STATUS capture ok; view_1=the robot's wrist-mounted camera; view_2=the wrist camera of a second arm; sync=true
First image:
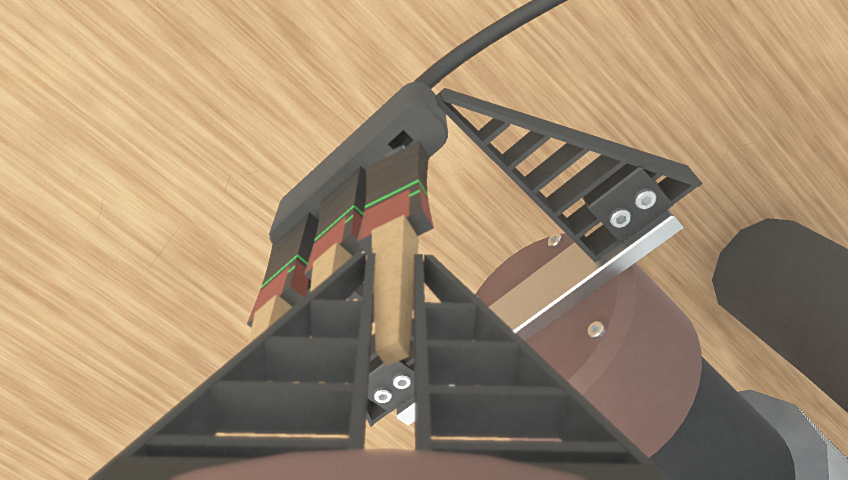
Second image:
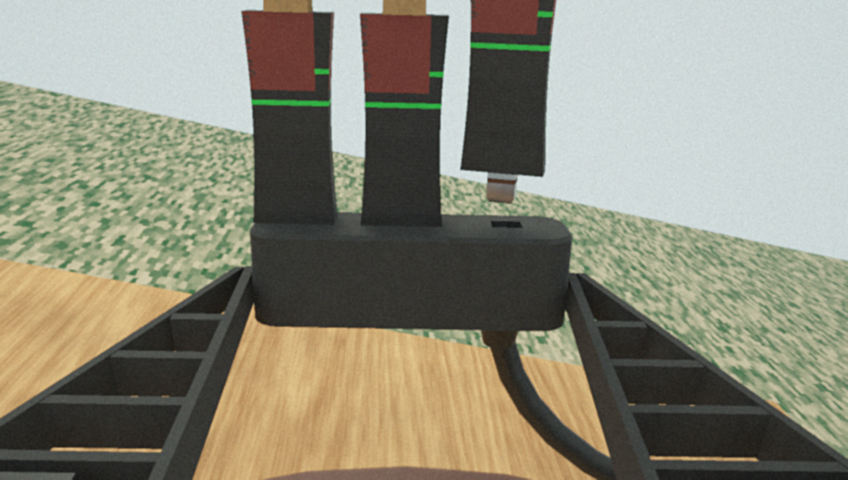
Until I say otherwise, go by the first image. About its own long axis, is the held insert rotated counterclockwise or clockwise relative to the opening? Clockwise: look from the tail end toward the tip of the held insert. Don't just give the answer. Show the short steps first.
Across its tip, its midline runs from [390, 156] to [404, 149]
Matched to the opening, that would run from [391, 158] to [403, 148]
So it's rolled about 15° clockwise
Final answer: Clockwise
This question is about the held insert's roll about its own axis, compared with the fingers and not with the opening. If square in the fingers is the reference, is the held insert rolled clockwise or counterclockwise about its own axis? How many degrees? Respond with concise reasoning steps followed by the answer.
Across its tip, its midline runs from [390, 156] to [404, 149]
Square in the fingers, that would run from [389, 153] to [405, 153]
So it's rolled about 30° counterclockwise
Final answer: Counterclockwise, 30 deg
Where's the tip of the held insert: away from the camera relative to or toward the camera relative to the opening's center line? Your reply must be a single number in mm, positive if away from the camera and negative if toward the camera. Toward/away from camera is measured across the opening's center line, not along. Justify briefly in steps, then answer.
The first image: tip at [397, 153], opening at [400, 142]
The second image: tip at [501, 200], opening at [506, 224]
Let g be the gap along the axis, d the offset away from the first image's camera, and s the offset to the right in the first image
s ≈ -0.6 mm
In the first image it looks 2.5 mm out along the axis: 0.37 g + 0.93 d = 2.5
In the second image it looks 3.8 mm out along the axis: 0.95 g - 0.25 d - 0.19 s = 3.8
Solving: g = 4.2 mm, d = 1.0 mm
Final answer: 1.0
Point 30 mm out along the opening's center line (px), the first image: [399, 199]
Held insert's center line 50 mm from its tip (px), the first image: [394, 268]
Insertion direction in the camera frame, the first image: [-0.02, -0.49, 0.87]
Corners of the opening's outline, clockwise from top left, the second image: [490, 220], [520, 221], [523, 228], [492, 227]
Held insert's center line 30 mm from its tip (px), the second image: [512, 10]
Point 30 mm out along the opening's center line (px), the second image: [518, 39]
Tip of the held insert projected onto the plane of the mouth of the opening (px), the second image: [499, 224]
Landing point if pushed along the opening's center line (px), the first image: [397, 146]
